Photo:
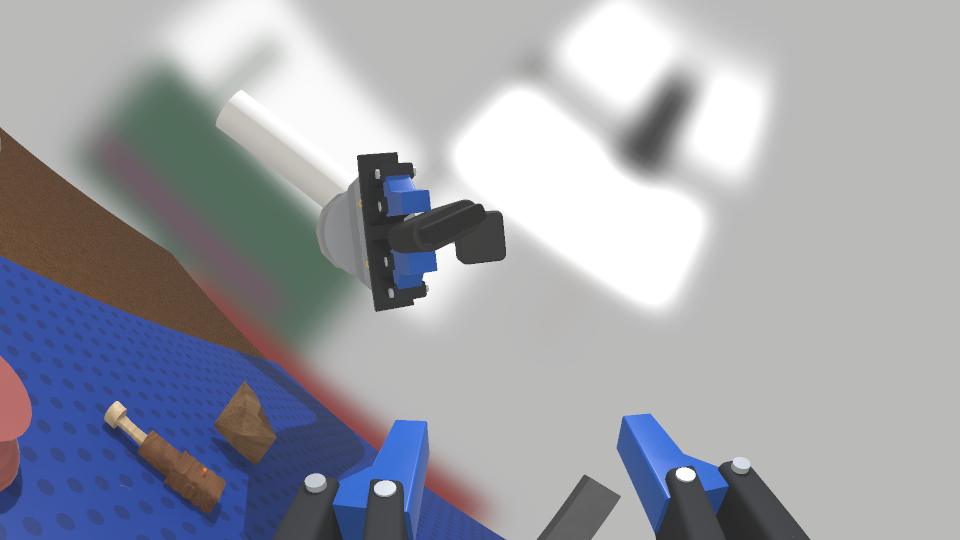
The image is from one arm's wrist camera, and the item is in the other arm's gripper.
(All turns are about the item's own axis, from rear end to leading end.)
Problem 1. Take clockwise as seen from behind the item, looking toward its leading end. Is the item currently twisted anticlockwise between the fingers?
No
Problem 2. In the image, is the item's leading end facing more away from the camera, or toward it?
Toward
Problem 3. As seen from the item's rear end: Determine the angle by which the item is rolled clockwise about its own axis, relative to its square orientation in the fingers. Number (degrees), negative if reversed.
17.2
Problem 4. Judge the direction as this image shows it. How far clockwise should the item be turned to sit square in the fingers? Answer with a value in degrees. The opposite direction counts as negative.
17.2
